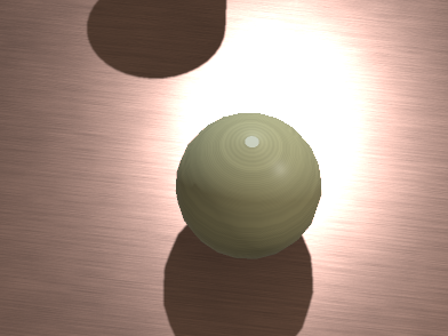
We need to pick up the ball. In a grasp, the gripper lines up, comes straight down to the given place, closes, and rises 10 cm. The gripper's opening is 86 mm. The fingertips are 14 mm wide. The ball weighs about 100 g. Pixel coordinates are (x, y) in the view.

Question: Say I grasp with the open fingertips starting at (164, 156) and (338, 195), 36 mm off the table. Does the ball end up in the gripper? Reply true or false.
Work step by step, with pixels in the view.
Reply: Way in: clear.
The fingers overlap it by 33 mm from their tips.
Width at the pads: 68 mm
Once gripped, the pads press on it head-on.
Weight: about 100 g
Center of mass: (248, 185), 5 mm horizontally from the middle of where it's gripped
The pads can hold that.
Answer: true
